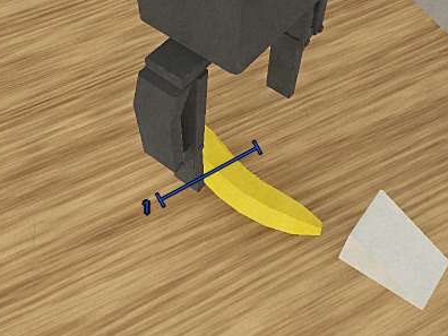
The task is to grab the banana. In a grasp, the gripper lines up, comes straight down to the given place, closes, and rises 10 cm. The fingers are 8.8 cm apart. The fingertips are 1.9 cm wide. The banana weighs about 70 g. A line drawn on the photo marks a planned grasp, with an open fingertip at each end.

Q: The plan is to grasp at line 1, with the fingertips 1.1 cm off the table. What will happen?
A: It's held firmly, and lifts cleanly.
